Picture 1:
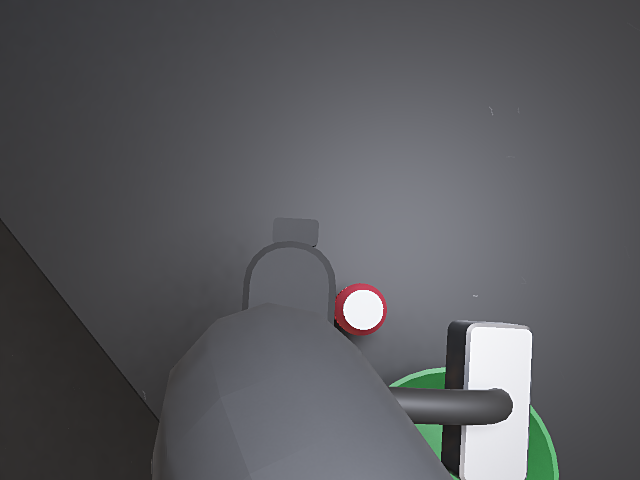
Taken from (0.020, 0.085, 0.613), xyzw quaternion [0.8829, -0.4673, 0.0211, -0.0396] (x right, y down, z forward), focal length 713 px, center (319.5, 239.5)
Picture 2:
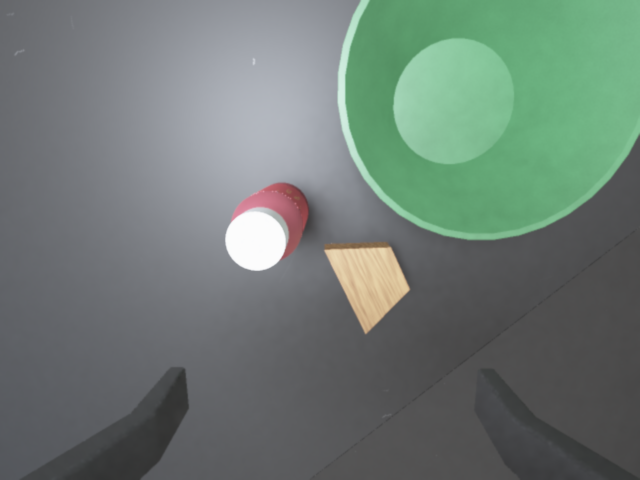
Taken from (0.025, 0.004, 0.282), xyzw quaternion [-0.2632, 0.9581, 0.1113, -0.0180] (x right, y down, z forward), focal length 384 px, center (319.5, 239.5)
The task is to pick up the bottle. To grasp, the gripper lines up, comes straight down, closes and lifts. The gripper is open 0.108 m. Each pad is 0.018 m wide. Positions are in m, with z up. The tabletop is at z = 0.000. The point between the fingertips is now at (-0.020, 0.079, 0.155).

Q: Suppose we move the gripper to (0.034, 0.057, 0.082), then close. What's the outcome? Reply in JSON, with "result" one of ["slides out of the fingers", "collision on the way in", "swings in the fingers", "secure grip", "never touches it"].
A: {"result": "secure grip"}
